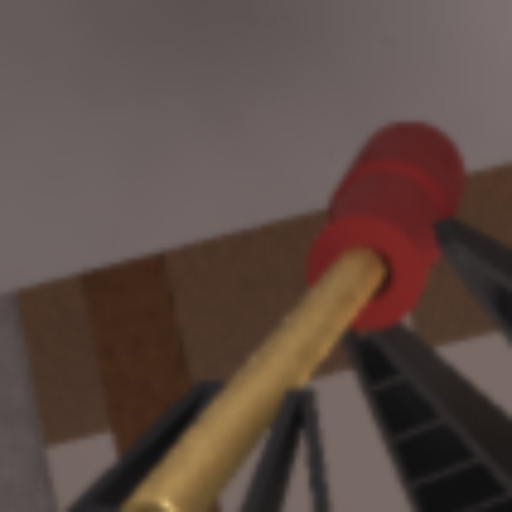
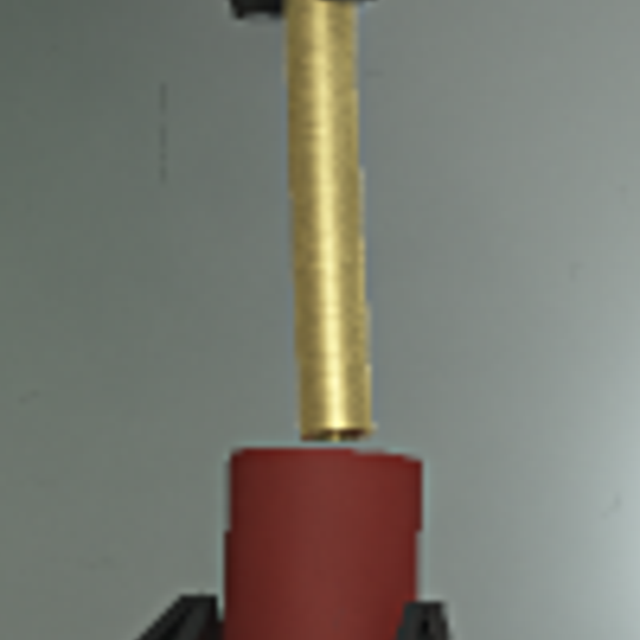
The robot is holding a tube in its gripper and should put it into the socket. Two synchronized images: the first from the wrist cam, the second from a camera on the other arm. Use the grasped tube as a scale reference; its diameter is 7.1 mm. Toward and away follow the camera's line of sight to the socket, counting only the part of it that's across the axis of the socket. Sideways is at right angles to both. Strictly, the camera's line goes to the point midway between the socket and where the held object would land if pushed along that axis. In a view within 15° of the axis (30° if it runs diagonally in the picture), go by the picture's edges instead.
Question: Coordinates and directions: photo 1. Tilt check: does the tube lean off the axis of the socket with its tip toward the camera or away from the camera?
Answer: Toward

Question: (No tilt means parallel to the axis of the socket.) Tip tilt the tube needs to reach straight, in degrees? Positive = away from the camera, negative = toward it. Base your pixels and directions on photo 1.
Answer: +3°

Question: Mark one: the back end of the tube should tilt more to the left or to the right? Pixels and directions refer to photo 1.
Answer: right

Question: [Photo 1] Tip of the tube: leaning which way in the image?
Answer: Right

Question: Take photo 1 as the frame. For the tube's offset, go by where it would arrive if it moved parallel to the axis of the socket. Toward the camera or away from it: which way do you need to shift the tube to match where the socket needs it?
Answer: Away

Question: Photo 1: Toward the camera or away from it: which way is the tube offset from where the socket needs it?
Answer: Toward
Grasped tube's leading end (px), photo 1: (360, 268)
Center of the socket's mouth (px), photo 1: (364, 273)
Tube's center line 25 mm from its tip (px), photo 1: (309, 331)
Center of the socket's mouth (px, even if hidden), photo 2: (325, 458)
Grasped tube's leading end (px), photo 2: (336, 436)
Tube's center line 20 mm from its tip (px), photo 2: (326, 234)
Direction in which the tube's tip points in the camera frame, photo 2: [0.08, 0.98, -0.17]
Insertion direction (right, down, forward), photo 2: [-0.02, 0.99, -0.12]
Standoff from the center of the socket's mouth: 0.23 cm
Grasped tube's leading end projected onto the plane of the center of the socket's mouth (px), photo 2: (335, 460)
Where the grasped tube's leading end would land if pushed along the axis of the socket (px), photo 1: (363, 263)

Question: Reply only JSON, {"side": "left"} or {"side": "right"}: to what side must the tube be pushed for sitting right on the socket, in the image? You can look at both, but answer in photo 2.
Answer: {"side": "left"}
